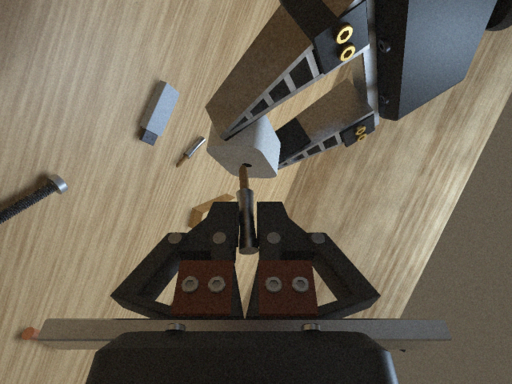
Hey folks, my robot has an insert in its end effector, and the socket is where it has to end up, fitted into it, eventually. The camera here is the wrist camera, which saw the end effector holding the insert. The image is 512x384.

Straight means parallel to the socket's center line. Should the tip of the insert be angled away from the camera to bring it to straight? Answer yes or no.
no
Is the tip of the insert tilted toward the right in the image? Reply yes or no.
no
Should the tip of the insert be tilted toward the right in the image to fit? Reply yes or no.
yes
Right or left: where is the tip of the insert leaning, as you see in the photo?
left
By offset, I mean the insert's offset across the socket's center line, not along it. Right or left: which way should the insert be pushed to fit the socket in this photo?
It should be pushed to the right.
